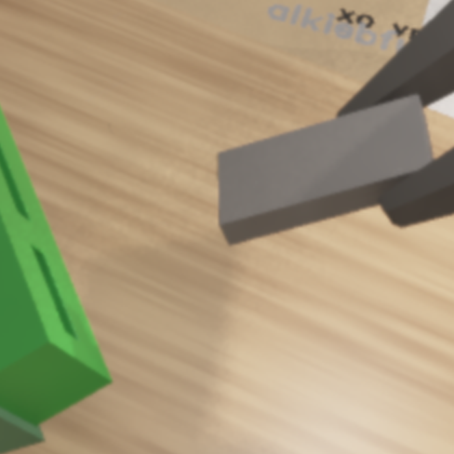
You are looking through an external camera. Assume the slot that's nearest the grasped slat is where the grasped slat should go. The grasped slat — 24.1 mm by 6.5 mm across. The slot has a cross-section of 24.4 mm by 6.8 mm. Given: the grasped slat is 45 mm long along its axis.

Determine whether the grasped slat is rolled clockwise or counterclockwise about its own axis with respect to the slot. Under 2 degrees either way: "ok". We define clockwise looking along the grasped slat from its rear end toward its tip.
clockwise
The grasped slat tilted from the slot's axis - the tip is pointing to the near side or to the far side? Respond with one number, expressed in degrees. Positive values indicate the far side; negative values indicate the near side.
5
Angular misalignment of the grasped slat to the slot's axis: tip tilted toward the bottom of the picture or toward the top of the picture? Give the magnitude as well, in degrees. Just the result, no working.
up, 15 degrees
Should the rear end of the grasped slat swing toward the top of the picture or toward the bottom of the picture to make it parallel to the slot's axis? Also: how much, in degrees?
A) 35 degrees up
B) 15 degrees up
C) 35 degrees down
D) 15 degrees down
B
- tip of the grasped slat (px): (222, 198)
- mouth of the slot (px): (54, 291)
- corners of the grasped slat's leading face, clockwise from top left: (217, 152), (227, 173), (228, 246), (218, 225)
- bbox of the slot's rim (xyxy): [30, 242, 79, 340]
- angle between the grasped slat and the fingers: 15 degrees
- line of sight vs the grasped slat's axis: 77 degrees
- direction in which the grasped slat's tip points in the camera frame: [-0.90, 0.28, 0.33]
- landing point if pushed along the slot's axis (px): (56, 297)
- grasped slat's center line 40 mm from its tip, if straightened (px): (384, 102)
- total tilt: 15 degrees
